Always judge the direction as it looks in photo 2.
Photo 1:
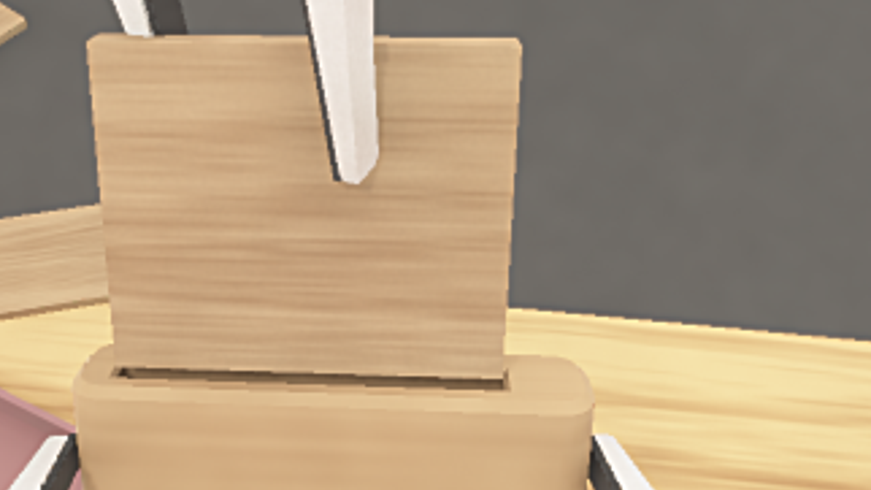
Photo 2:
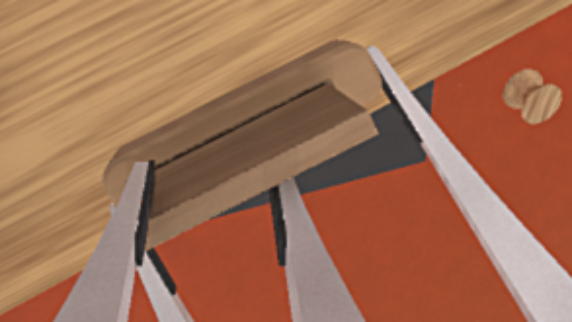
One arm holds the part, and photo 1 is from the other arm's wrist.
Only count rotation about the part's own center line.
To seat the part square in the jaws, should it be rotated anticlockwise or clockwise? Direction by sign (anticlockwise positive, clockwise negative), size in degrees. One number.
-27
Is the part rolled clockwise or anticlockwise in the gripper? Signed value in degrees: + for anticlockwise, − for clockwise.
27
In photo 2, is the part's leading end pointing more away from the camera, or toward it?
away
